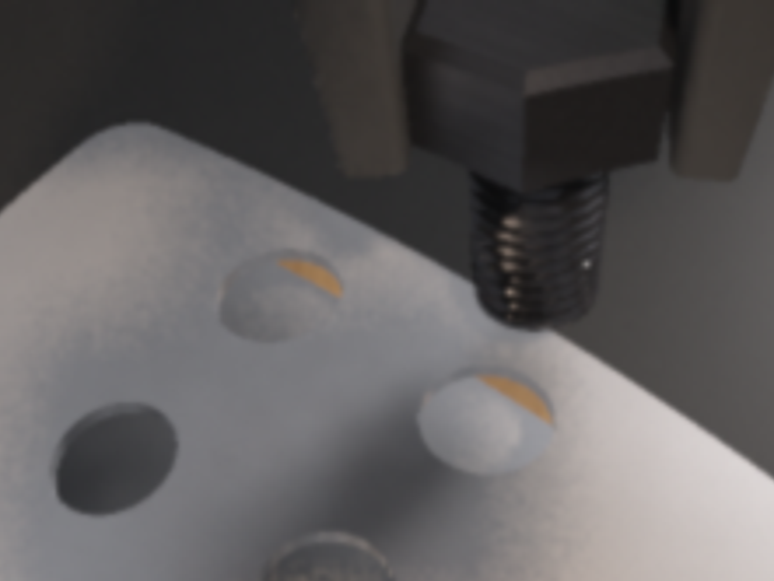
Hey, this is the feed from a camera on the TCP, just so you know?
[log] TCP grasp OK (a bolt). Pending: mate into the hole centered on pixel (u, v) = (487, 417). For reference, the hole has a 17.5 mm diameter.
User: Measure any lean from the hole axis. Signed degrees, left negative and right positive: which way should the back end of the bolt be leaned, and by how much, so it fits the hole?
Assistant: +5°

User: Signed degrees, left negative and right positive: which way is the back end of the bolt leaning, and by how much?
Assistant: -5°

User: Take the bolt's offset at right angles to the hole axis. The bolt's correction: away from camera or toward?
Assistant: Toward the camera.

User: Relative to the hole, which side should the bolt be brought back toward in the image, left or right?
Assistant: Left

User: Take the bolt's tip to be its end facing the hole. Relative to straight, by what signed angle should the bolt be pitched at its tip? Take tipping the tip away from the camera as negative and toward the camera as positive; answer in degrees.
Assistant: -2°
